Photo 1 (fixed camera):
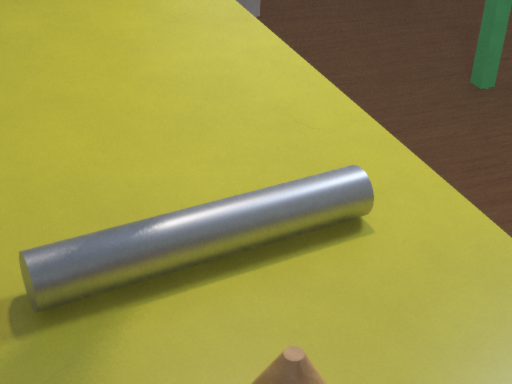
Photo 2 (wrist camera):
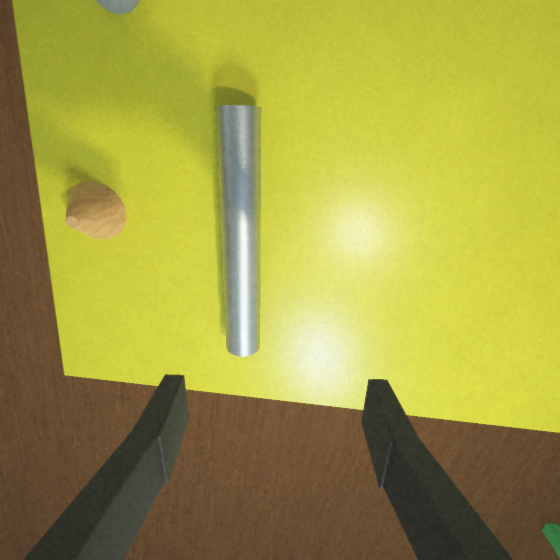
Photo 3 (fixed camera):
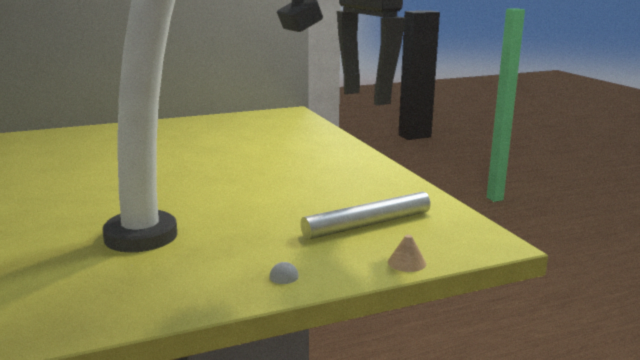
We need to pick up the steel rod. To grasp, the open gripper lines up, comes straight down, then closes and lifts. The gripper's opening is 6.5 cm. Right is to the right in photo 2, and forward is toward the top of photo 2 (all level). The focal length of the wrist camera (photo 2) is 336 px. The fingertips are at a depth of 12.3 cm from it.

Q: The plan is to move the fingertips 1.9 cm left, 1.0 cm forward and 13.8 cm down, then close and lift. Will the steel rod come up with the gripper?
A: No.

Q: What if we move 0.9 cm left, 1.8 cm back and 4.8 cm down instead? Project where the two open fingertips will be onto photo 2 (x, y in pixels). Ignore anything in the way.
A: (197, 355) and (322, 358)

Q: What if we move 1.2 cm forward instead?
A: (183, 370) and (367, 375)

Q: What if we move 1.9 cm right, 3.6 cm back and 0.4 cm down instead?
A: (243, 456) and (398, 459)
